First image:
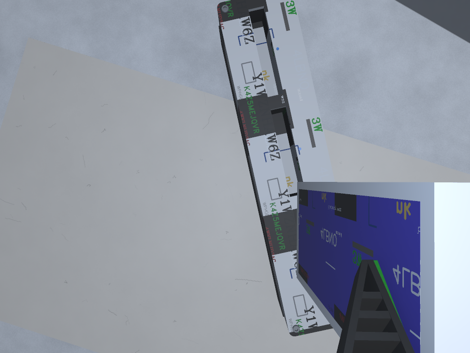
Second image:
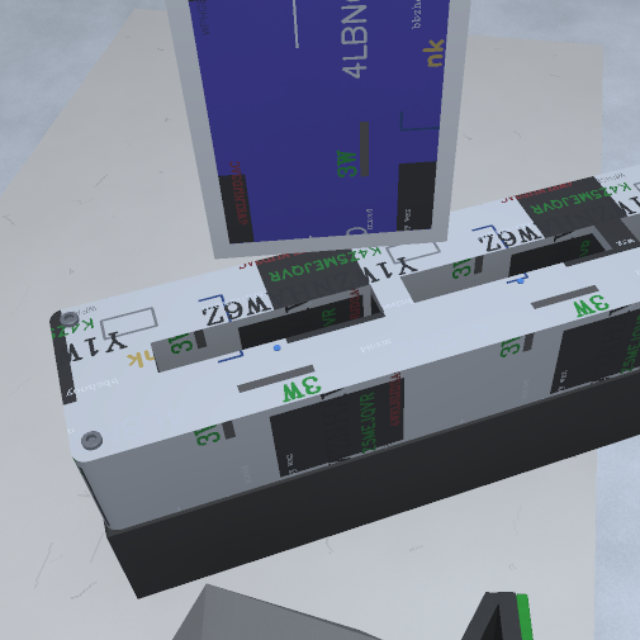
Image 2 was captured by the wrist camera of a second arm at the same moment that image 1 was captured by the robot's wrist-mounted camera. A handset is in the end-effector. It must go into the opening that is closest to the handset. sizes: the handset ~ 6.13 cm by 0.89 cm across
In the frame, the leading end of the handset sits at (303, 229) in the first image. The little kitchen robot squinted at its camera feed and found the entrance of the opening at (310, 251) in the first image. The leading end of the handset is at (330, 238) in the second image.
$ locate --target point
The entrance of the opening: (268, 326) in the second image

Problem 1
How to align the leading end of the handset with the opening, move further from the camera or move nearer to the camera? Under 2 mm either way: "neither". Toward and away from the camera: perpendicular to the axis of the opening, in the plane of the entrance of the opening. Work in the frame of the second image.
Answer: nearer
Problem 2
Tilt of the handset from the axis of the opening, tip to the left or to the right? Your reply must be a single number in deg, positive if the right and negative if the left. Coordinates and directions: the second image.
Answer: -1.1
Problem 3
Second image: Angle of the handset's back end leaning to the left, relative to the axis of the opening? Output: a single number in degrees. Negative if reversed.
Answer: -1.1
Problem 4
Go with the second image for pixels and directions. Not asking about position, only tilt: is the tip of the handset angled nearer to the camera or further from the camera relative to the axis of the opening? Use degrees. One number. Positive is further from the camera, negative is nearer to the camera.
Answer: 2.4
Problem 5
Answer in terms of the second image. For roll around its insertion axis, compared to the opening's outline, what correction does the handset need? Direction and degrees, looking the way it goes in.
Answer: Counterclockwise 13.1°
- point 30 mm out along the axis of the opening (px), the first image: (321, 263)
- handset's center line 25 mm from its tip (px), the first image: (314, 236)
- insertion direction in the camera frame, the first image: [0.02, 0.00, 1.00]
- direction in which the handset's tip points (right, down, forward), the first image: [-0.02, 0.02, 1.00]
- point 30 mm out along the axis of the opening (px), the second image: (255, 245)
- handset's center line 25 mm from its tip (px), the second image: (327, 163)
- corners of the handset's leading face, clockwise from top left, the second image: (214, 235), (441, 218), (446, 241), (214, 259)
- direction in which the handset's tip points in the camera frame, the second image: [-0.02, 0.62, 0.79]
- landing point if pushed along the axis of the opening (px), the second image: (335, 296)
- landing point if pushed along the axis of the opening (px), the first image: (297, 224)
